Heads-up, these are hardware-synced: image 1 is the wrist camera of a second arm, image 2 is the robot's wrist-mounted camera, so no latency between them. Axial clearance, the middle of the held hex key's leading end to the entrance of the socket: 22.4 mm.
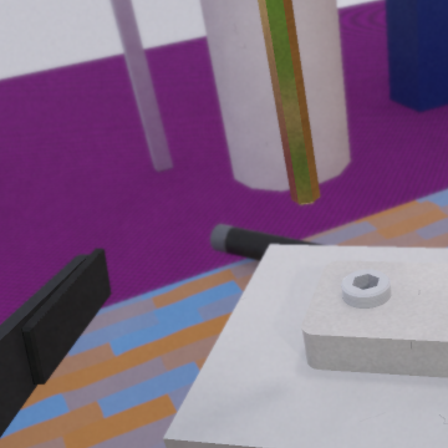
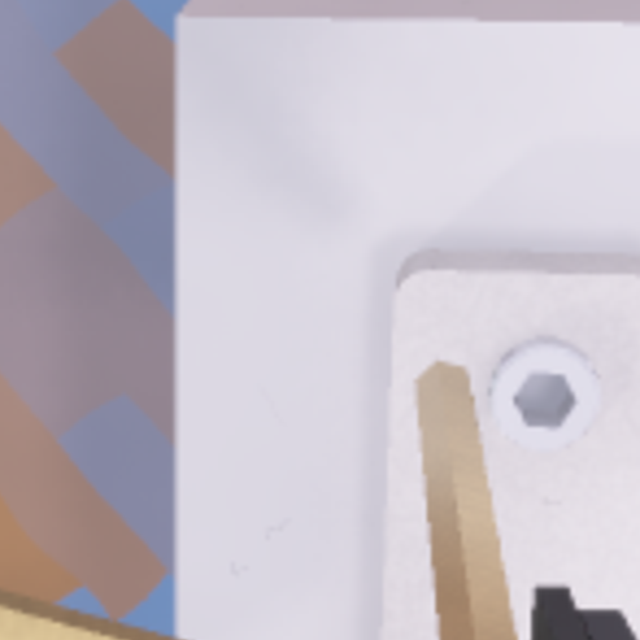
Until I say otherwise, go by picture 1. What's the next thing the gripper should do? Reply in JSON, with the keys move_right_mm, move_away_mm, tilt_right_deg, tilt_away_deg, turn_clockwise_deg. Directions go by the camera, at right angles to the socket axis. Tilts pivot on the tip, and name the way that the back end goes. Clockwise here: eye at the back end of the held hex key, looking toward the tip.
{"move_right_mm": 9.2, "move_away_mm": 7.1, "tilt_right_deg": 1, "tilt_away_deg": -3, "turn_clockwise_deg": -15}
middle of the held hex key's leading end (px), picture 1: (306, 199)
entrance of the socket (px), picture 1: (365, 281)
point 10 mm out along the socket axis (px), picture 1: (362, 237)
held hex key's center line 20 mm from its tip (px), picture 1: (287, 80)
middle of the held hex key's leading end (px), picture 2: (444, 388)
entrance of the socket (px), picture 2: (545, 400)
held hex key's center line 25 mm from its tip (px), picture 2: (455, 472)
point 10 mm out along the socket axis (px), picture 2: (548, 433)
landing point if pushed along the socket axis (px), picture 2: (445, 318)
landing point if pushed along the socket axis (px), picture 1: (320, 307)
